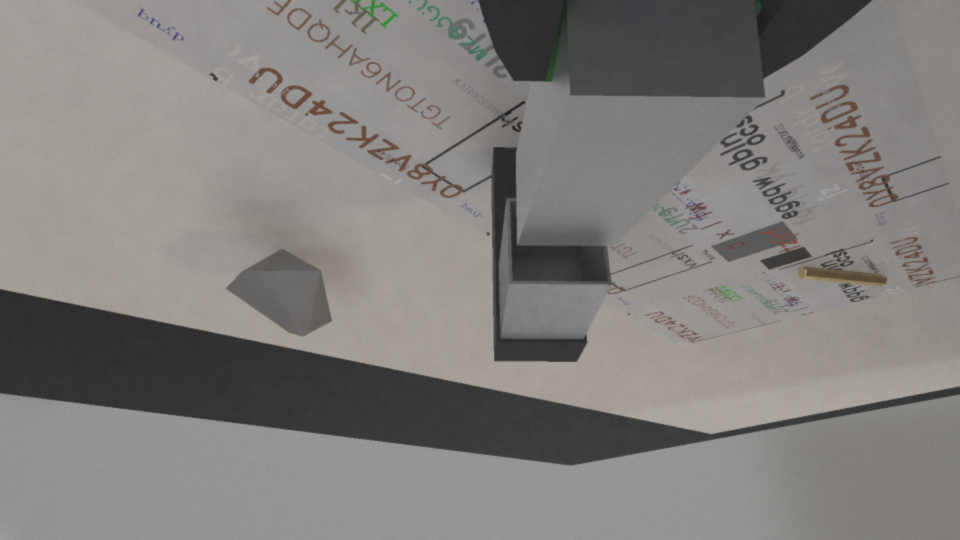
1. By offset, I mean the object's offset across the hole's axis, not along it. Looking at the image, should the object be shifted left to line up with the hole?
No

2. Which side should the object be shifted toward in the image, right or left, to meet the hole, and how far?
Right, 1.6 mm

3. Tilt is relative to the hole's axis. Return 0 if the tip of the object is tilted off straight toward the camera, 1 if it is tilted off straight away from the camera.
1

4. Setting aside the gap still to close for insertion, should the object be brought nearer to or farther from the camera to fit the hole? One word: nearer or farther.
nearer

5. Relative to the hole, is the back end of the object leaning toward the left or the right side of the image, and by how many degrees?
Toward the right side, 4 degrees

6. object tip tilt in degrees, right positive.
-4
